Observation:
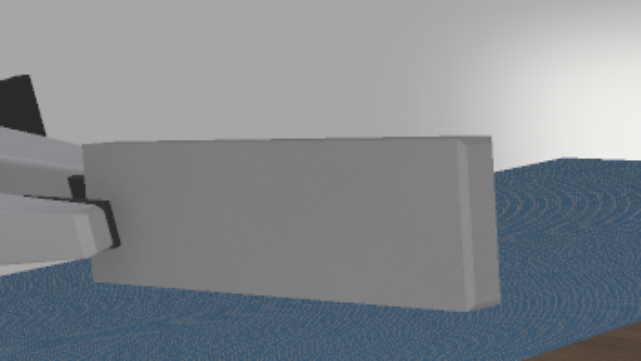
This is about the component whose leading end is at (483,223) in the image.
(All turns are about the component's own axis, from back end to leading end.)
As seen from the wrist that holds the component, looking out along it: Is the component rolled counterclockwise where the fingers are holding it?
Yes
